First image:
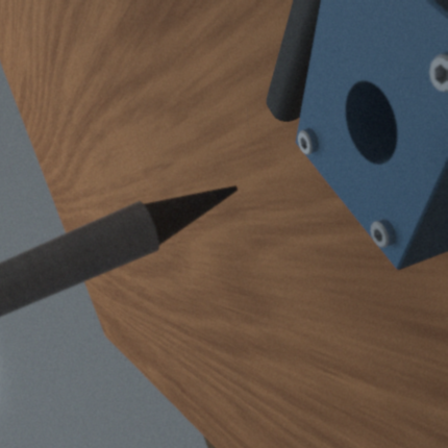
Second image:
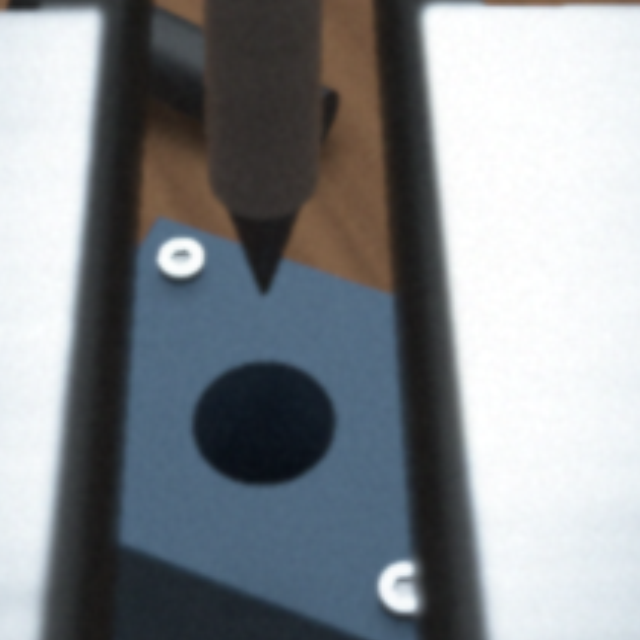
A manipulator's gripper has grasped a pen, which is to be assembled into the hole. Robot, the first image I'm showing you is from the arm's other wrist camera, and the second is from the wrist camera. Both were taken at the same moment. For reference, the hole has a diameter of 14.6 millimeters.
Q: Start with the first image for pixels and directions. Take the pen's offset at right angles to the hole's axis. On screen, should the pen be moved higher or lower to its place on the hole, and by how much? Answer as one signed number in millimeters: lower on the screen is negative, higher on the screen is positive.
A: +1.1 mm
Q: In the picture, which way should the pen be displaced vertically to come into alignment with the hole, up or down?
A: Up
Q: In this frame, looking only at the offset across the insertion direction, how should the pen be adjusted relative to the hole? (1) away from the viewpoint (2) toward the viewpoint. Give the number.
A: 1
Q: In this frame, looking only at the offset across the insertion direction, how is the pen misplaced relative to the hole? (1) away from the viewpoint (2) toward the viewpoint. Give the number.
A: 2
